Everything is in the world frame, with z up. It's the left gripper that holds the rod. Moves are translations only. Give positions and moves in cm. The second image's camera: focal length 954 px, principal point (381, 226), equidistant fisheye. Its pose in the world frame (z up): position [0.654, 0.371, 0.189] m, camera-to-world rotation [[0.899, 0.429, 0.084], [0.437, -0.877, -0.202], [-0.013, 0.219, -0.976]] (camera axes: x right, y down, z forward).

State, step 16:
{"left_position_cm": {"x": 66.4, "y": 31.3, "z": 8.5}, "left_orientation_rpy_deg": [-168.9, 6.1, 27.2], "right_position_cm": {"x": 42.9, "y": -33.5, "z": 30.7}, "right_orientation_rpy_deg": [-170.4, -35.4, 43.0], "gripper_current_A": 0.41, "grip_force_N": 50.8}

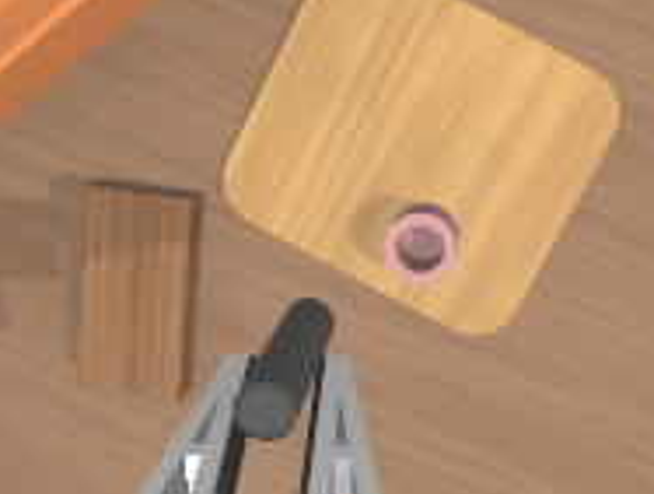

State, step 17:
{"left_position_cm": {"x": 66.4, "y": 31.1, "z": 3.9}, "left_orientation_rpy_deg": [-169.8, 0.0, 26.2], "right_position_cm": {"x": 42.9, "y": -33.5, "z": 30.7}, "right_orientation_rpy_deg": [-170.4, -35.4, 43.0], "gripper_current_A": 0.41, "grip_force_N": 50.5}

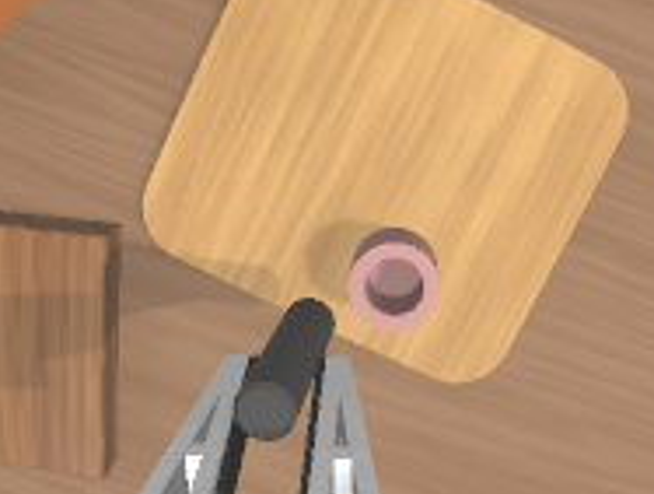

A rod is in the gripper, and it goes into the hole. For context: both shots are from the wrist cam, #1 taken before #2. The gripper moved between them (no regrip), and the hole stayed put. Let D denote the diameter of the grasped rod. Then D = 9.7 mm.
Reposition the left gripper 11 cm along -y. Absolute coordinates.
{"x": 66.4, "y": 20.1, "z": 3.9}
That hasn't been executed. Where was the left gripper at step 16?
{"x": 66.4, "y": 31.3, "z": 8.5}
